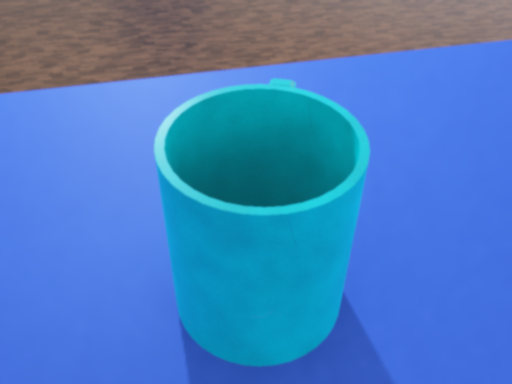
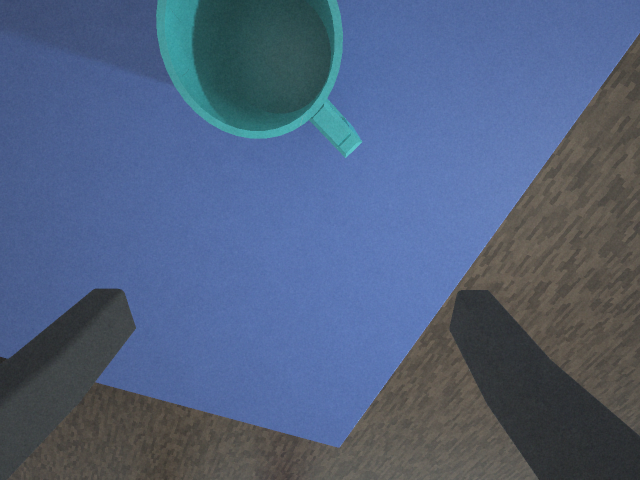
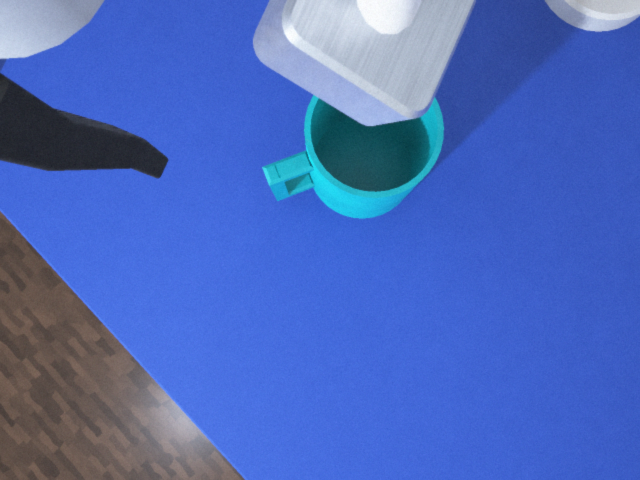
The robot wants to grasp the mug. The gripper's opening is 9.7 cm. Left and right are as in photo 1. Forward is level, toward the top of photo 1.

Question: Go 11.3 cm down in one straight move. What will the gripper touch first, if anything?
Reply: Nothing
